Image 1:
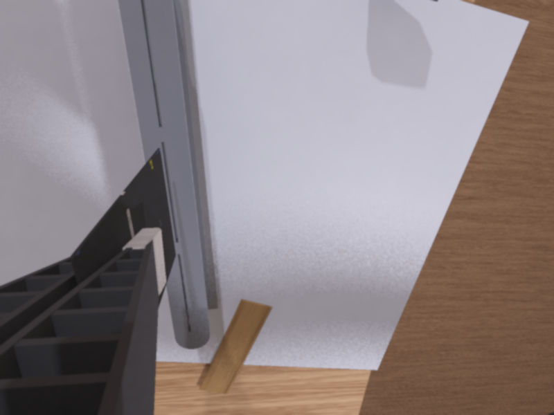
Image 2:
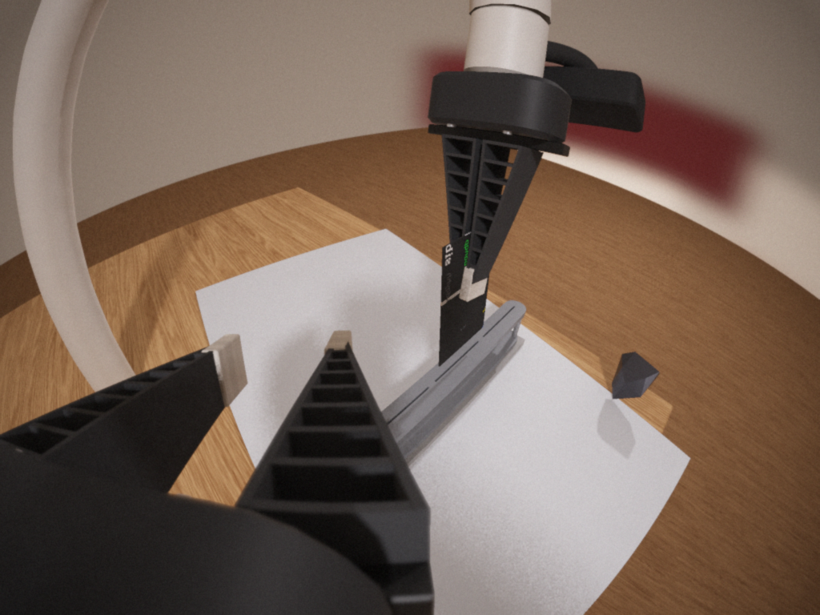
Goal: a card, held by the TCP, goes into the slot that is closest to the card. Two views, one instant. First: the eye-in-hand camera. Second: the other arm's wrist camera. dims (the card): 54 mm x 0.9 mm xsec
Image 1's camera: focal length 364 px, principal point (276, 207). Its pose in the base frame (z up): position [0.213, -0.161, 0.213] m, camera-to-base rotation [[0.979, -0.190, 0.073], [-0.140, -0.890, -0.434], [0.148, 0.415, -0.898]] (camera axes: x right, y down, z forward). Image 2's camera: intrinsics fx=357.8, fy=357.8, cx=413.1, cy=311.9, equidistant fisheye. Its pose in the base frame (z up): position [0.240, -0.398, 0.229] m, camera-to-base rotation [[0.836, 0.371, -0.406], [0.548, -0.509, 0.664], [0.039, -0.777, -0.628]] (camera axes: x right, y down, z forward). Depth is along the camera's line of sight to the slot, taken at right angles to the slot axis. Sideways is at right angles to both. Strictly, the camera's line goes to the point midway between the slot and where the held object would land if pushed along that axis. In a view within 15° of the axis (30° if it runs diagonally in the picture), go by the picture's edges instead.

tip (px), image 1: (167, 205)
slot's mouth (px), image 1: (170, 195)
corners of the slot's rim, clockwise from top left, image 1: (161, 144), (164, 144), (178, 241), (175, 241)
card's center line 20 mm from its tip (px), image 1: (158, 225)
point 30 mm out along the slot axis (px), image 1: (162, 223)
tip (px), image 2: (462, 345)
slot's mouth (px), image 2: (458, 360)
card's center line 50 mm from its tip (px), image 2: (467, 285)
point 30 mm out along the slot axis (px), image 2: (463, 329)
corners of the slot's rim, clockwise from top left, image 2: (435, 379), (476, 341), (478, 342), (436, 380)
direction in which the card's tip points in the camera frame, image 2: [0.02, 0.81, 0.59]
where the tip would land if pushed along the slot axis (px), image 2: (459, 359)
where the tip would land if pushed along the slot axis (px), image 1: (171, 193)
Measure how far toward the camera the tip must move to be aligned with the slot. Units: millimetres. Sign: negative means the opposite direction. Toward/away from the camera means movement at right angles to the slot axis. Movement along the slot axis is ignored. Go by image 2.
0.8
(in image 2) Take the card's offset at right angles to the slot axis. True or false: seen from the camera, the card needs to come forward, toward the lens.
True
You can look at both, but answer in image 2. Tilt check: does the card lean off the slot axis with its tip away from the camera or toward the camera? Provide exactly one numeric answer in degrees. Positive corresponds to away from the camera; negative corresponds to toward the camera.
-2
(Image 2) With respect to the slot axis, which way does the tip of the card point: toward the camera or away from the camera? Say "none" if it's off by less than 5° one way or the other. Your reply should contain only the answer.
none
